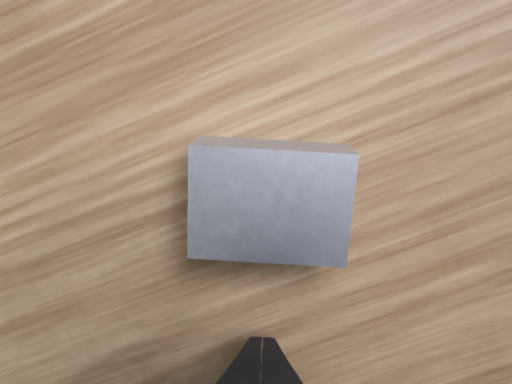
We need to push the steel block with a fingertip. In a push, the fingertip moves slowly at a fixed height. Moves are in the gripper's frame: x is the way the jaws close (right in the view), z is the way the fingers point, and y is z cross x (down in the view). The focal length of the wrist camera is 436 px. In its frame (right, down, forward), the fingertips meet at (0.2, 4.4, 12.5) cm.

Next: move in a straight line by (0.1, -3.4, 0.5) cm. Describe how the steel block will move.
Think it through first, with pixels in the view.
The push goes from (262, 344) to (268, 231).
In the view, it goes mostly up.
The center of mass is at (269, 199).
The push's line passes through the center of mass.
Pushing up, through the center of mass, slides it with almost no turn.
Answer: It slides along with almost no turn.

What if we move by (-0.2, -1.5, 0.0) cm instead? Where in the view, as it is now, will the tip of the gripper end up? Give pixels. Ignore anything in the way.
(256, 302)
